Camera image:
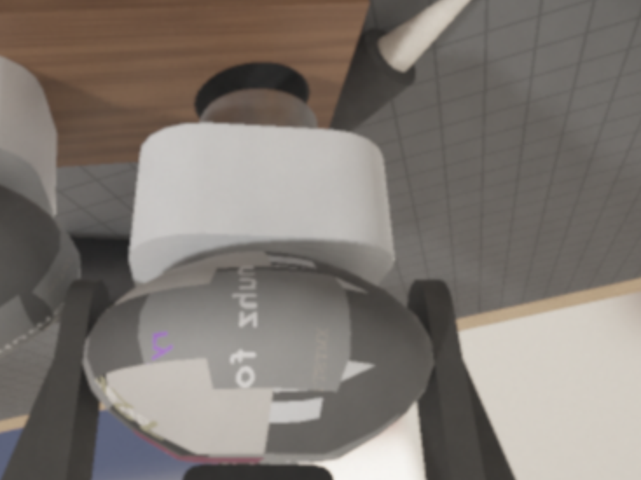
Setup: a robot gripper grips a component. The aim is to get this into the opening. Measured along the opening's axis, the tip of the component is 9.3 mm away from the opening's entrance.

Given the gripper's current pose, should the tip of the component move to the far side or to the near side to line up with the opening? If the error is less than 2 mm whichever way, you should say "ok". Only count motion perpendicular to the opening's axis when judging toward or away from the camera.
Far side
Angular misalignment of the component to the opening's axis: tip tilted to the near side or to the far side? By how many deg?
Near side, 1 degree
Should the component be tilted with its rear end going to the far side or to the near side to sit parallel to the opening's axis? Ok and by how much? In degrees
Near side, 1 degree
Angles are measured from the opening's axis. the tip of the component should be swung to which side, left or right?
left
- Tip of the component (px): [258, 122]
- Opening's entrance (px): [252, 101]
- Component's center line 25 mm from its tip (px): [258, 232]
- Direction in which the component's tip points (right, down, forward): [0.00, -0.88, 0.48]
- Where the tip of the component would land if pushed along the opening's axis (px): [252, 87]
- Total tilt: 8 degrees
